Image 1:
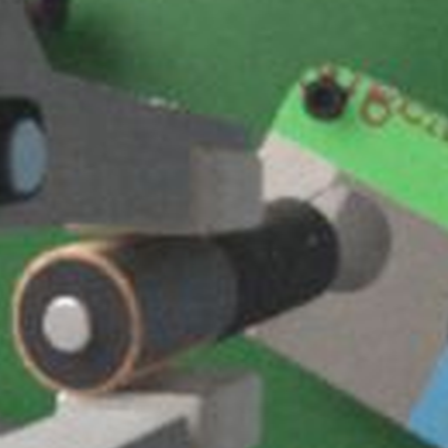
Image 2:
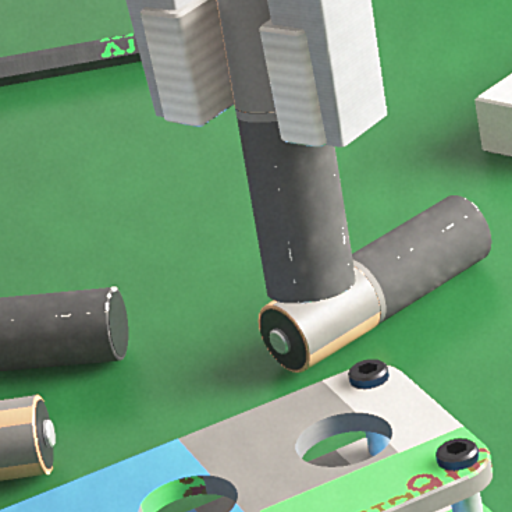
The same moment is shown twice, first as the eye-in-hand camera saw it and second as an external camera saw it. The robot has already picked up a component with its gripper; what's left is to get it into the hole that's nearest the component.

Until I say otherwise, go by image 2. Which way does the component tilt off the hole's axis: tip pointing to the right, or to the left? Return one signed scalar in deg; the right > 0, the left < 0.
-1.9

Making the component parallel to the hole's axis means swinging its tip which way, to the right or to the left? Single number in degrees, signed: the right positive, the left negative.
1.9
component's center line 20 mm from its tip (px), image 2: [292, 169]
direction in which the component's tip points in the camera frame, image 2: [0.13, 0.93, 0.34]
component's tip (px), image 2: [311, 289]

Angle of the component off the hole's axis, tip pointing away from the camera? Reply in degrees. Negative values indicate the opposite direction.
-10.0
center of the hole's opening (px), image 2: [344, 439]
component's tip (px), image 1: [290, 250]
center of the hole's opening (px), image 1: [338, 241]
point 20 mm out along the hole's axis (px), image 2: [323, 335]

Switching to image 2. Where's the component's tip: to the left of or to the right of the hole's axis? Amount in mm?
0.3 mm left

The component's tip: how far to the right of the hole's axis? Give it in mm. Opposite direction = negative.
-0.3
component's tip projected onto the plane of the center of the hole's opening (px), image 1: [341, 241]
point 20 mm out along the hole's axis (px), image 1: [304, 247]
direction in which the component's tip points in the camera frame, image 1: [0.37, -0.08, 0.93]

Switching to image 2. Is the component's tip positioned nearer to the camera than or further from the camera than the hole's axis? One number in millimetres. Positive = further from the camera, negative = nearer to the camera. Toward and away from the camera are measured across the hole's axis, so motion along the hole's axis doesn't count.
-0.3
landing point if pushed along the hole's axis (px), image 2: [342, 440]
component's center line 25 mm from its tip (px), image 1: [198, 281]

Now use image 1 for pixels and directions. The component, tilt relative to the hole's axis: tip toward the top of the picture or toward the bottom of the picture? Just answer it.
up
